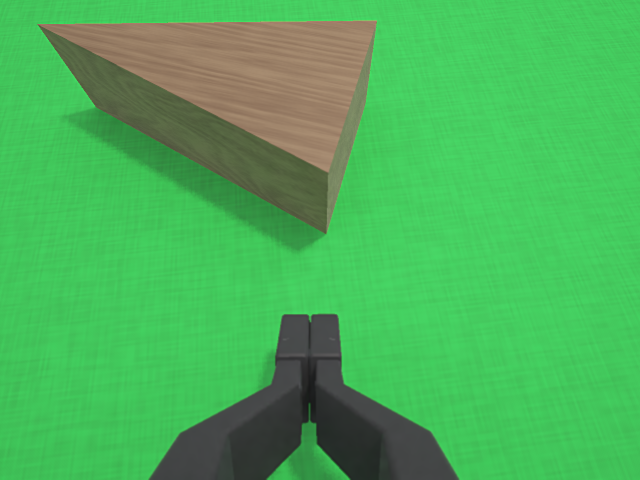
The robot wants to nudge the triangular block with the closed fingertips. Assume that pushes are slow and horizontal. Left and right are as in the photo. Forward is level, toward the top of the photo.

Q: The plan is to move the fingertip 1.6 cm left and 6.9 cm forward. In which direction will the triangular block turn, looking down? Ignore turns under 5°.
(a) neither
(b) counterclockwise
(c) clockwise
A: b
